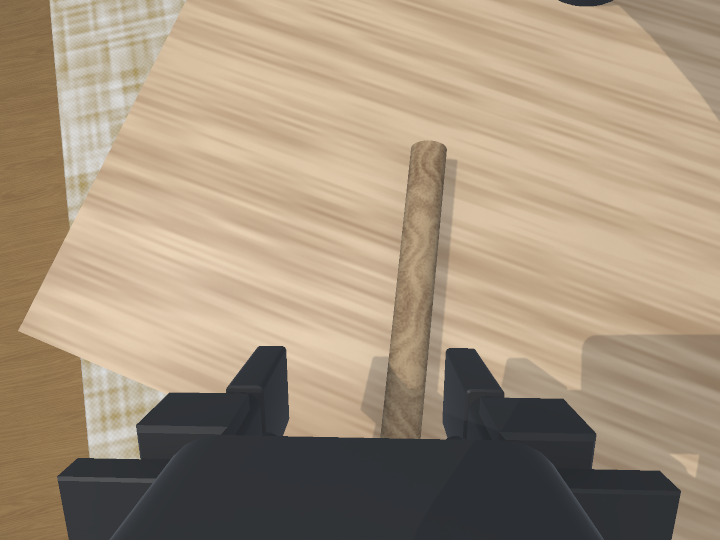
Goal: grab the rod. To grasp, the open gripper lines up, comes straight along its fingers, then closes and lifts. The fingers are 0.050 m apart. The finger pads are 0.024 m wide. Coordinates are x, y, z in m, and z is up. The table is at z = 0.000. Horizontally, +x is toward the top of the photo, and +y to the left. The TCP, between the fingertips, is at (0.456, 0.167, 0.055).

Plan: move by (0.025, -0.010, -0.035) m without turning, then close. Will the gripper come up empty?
Yes.

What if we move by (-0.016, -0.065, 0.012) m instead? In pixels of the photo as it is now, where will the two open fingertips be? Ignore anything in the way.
(507, 450) and (690, 453)

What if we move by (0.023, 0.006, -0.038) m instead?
(296, 316) and (411, 318)
